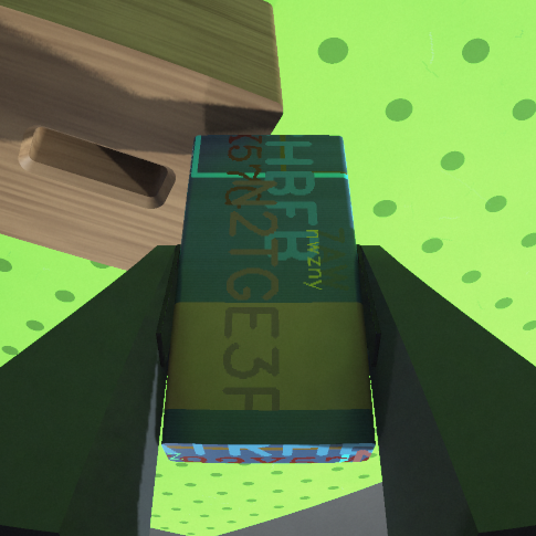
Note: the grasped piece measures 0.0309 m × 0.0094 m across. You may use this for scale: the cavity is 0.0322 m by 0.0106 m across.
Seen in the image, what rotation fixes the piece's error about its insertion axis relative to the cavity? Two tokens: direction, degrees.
clockwise 26
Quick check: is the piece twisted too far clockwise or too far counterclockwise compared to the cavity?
counterclockwise
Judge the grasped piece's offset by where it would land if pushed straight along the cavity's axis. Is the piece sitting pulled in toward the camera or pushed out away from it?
Pulled in toward the camera, 13.9 mm.
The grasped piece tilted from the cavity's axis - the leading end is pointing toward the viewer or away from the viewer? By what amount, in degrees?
5° toward
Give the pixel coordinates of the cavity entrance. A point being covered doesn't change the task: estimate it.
x=95, y=168
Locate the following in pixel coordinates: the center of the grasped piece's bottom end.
x=268, y=151
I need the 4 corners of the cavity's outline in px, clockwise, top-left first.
x=33, y=130, x=169, y=173, x=154, y=204, x=25, y=164
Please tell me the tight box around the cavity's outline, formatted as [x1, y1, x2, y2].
[25, 130, 169, 204]
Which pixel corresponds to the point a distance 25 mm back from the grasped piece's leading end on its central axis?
x=268, y=246
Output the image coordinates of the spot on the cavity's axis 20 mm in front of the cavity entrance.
x=79, y=233
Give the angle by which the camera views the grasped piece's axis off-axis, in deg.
43
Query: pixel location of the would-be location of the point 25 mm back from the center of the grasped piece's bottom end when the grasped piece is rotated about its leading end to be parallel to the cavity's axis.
x=273, y=239
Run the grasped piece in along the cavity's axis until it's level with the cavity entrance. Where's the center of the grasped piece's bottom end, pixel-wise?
x=267, y=139
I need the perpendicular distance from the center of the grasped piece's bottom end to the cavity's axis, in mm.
39.5
